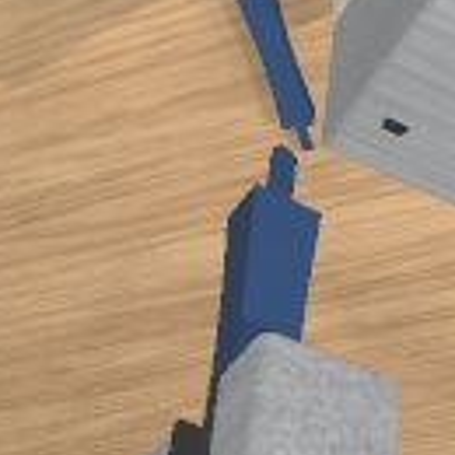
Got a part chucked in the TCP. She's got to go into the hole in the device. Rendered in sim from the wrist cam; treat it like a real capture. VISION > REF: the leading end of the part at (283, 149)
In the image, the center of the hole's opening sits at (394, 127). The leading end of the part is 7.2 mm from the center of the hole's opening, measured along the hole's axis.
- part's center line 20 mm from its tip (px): (270, 242)
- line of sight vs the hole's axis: 41°
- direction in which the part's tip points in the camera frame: [0.00, -0.76, 0.65]
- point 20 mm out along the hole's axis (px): (391, 215)
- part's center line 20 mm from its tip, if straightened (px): (270, 242)
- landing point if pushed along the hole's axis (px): (287, 119)

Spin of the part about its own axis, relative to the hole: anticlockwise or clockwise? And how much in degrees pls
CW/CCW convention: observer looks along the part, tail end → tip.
Hard to tell from this view: somewhere between 17° clockwise and 23° anticlockwise. I'd look again from closer, or from another side.

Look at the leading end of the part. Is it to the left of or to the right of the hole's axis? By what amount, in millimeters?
17 mm left

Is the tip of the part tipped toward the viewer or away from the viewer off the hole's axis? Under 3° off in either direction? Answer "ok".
ok
